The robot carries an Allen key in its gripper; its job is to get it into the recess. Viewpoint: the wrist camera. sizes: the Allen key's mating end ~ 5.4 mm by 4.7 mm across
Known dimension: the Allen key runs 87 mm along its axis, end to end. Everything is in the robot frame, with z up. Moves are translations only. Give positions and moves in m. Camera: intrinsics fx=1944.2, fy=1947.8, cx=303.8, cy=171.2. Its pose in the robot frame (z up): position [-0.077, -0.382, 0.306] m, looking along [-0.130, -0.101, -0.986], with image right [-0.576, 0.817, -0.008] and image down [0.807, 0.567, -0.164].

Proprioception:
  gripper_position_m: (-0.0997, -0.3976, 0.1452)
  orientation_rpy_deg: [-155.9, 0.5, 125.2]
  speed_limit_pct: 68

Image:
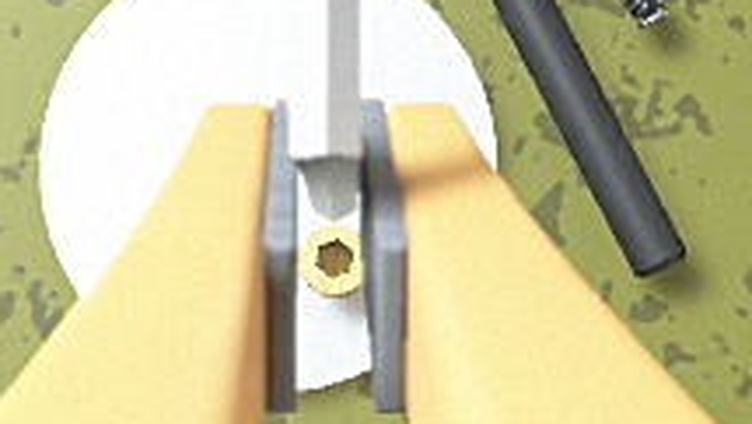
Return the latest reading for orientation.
[-155.9, 0.5, 125.2]

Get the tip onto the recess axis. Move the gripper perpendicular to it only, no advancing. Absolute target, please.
(-0.1033, -0.3993, 0.1452)
